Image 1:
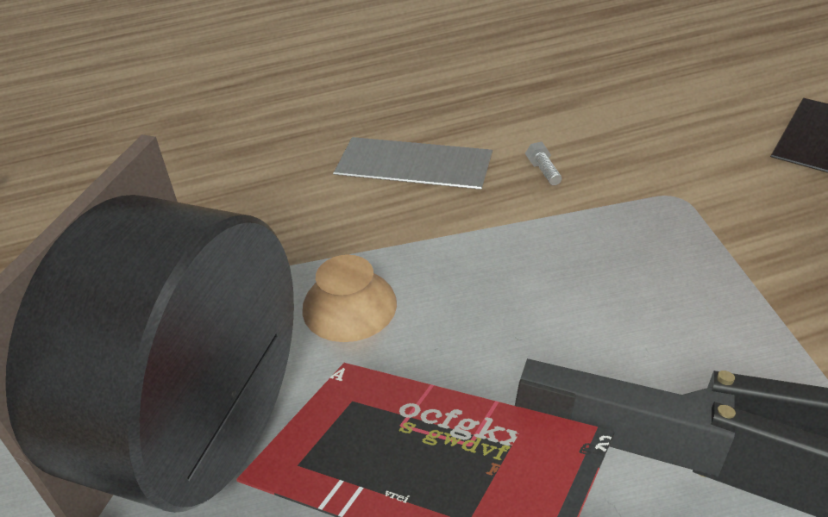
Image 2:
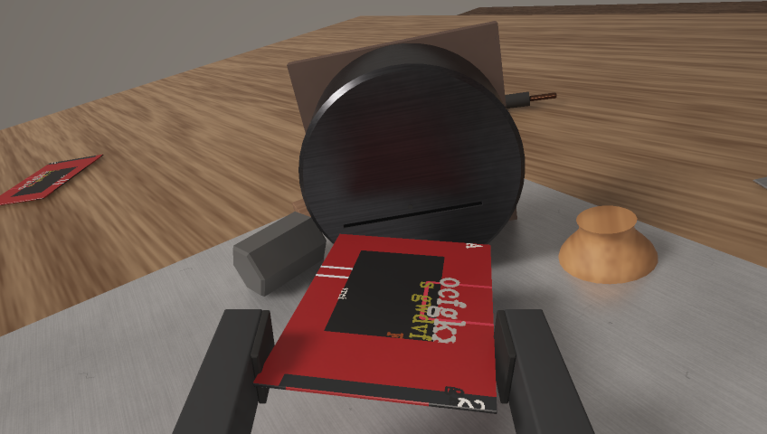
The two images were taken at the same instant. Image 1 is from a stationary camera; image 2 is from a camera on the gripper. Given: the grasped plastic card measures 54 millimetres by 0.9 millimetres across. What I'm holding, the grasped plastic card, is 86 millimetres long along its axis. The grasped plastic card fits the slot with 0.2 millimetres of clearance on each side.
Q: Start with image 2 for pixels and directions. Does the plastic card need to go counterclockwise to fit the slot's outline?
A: Yes
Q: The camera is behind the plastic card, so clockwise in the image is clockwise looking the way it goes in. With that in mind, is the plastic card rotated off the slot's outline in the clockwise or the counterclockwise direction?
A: It's rotated off in the clockwise direction.
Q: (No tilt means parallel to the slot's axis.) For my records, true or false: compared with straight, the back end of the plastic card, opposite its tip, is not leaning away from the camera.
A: True
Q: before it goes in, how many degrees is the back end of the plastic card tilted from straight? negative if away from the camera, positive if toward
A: +6.9°
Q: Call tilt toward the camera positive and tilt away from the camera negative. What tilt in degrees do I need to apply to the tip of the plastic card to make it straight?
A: +6.9°
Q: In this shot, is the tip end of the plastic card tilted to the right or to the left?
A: It's tilted to the right.
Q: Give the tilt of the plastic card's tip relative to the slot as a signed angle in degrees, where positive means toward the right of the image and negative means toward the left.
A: +7.7°
